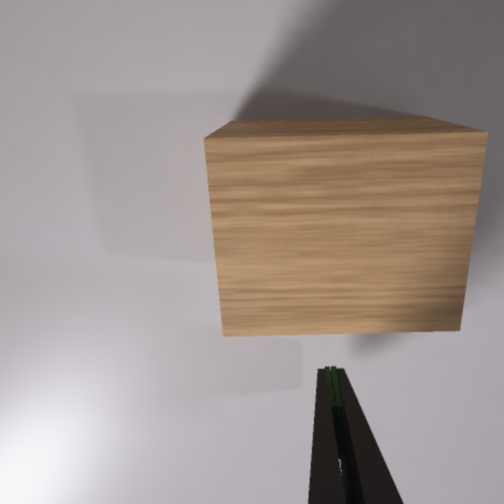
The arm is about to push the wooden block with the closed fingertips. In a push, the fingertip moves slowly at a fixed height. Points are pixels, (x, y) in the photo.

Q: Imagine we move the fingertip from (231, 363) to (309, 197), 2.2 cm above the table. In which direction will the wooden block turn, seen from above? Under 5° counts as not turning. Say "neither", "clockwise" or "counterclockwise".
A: clockwise
